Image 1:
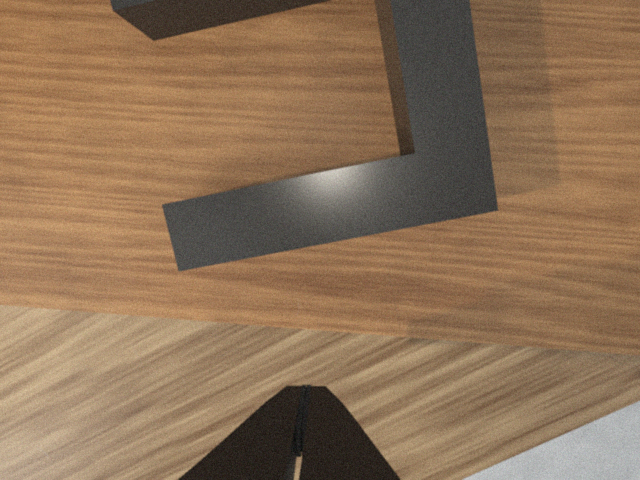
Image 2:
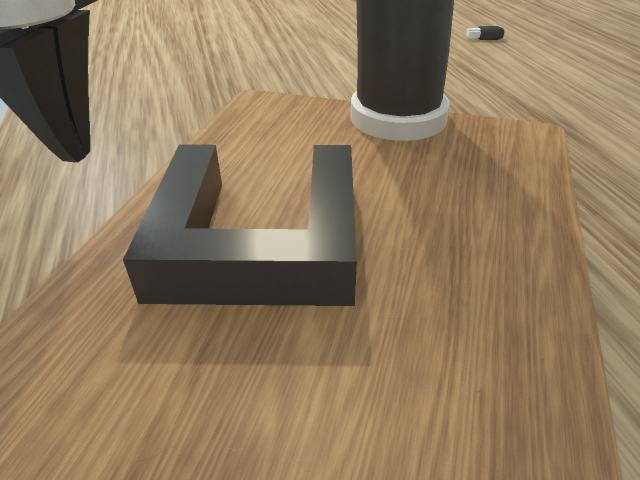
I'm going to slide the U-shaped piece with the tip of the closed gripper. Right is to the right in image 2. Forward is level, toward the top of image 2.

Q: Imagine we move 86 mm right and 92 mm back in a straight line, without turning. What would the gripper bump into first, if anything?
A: Nothing
